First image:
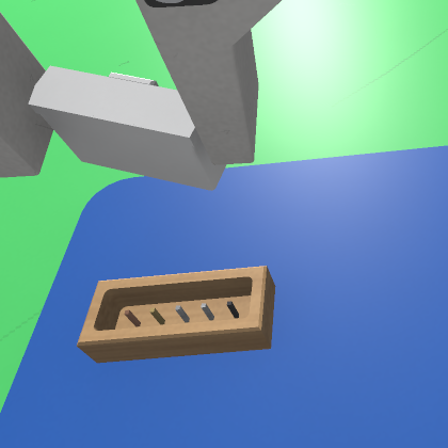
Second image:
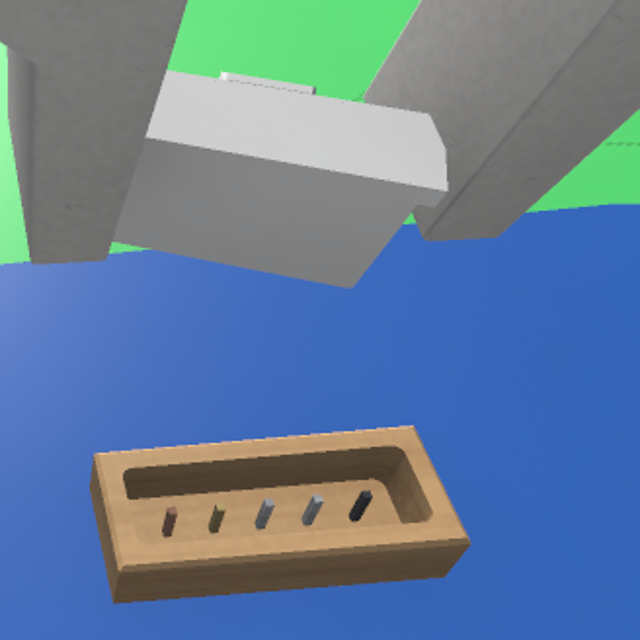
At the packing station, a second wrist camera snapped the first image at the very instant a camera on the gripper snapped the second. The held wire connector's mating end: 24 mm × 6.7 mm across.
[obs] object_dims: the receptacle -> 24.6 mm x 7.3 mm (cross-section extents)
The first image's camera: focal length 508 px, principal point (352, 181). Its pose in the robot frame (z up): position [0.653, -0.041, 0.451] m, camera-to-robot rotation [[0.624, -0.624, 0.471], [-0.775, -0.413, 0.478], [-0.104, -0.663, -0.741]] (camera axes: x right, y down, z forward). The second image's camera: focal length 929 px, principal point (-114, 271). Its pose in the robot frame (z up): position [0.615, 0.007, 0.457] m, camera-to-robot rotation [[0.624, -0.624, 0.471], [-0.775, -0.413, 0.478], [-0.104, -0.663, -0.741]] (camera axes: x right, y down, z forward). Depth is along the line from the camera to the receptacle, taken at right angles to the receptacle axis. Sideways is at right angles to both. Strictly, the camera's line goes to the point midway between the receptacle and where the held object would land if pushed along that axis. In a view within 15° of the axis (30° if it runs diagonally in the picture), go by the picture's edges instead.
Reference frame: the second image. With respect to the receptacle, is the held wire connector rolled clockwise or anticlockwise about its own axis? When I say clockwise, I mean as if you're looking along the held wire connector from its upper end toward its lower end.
Clockwise

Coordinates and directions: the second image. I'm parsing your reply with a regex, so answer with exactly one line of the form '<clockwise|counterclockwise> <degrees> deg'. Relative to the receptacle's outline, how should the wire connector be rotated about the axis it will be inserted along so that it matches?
counterclockwise 17.8 deg

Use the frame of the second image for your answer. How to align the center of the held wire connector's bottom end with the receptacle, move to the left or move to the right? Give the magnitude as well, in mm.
Right, 10.9 mm

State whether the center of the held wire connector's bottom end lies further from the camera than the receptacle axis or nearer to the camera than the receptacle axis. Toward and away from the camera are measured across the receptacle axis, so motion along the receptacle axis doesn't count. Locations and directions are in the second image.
Further

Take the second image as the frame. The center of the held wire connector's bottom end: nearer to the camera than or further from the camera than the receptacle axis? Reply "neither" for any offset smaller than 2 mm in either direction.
Further

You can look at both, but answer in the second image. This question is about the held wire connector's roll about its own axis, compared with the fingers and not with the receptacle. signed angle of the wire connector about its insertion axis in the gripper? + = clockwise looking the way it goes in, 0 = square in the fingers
+17.8°

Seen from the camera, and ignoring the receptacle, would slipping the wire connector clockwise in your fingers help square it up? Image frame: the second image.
No

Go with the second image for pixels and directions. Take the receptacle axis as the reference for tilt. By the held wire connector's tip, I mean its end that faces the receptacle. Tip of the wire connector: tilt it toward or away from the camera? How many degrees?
Toward, 7.4°

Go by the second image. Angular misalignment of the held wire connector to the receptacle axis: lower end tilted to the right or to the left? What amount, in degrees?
Left, 8.3°

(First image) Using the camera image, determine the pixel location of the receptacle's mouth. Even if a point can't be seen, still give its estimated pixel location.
(174, 303)

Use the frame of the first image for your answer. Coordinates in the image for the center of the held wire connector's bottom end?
(155, 160)

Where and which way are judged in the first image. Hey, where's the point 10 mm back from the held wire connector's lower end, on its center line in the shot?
(130, 122)

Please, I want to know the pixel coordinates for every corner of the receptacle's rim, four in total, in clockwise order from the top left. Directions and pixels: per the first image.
(105, 289), (253, 276), (248, 317), (91, 331)

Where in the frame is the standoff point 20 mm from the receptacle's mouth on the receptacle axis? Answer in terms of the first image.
(117, 227)

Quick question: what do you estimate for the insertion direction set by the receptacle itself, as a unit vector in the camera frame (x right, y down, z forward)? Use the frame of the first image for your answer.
[0.10, 0.66, 0.74]

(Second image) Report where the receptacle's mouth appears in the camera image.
(272, 494)

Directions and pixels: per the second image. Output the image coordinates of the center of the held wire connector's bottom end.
(213, 232)

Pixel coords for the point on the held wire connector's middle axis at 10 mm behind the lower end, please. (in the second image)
(247, 162)

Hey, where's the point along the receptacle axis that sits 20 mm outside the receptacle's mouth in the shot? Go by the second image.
(330, 356)

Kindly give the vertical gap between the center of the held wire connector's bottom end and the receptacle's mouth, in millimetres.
13.4 mm

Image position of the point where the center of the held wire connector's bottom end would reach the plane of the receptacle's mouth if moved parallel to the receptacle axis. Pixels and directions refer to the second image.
(192, 325)

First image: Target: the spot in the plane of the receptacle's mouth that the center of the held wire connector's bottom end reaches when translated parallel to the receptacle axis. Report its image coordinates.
(183, 210)

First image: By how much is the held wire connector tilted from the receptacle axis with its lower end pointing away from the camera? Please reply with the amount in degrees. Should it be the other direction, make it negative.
10.8

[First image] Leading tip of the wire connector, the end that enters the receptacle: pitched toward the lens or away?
Away

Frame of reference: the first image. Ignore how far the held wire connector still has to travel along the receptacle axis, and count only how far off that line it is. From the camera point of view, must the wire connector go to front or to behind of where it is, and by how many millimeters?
To front, 16.7 mm
